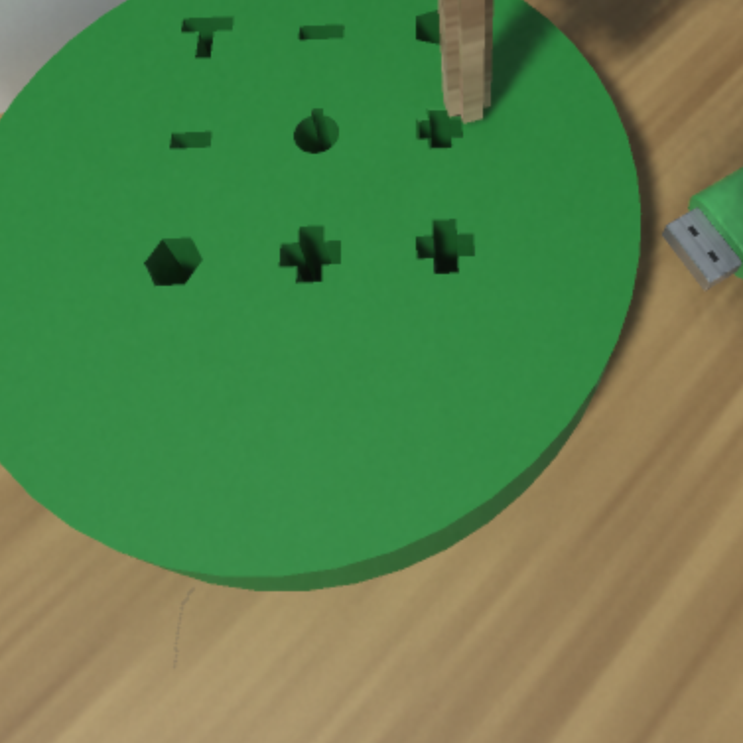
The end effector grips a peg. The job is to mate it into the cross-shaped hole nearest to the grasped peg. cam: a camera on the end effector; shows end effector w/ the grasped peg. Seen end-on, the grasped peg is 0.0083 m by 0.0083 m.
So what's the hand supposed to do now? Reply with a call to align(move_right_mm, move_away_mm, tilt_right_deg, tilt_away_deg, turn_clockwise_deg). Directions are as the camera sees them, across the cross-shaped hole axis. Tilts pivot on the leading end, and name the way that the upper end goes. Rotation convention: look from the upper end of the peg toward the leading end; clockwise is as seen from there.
align(-5.3, -3.6, 0, 0, 14)

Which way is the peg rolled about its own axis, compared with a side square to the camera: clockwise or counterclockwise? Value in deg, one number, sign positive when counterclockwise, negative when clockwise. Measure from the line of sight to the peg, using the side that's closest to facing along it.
17

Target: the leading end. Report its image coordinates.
(466, 104)

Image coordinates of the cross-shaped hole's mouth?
(440, 127)

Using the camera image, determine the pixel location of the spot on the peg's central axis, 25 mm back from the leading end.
(466, 25)

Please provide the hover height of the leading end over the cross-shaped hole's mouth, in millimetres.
2 mm

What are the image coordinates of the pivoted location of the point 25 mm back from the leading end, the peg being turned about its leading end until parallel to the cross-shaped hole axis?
(465, 25)

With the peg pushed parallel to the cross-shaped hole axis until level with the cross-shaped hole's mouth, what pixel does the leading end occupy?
(467, 110)

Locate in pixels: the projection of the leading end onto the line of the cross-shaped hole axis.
(440, 121)
